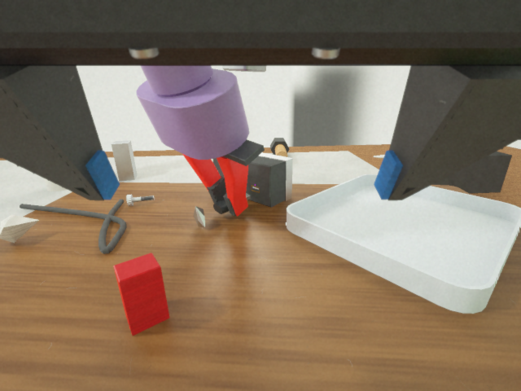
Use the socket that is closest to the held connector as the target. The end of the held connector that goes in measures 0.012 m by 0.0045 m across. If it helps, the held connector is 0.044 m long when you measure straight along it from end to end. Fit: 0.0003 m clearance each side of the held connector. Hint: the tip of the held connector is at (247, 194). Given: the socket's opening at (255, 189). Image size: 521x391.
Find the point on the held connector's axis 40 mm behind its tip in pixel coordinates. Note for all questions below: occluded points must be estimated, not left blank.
(220, 207)
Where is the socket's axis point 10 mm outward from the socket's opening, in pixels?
(249, 191)
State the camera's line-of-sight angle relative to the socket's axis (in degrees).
46°
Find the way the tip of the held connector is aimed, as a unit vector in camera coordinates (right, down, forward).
[0.70, -0.34, 0.63]
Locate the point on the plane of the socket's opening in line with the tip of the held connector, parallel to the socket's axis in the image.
(255, 191)
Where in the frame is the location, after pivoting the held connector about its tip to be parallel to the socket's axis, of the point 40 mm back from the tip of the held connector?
(221, 205)
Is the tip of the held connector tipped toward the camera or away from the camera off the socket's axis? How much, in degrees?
Toward, 6°
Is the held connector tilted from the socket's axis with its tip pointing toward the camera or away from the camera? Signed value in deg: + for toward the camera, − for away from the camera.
6
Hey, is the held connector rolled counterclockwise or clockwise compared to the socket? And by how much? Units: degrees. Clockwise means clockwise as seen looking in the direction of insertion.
Unclear from this view: probably between 31° clockwise and 4° counterclockwise. A closer look or another angle would help.
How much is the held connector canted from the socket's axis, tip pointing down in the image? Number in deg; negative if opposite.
-2
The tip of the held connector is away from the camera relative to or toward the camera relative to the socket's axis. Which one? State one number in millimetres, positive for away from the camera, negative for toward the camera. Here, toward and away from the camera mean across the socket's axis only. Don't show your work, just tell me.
1.7
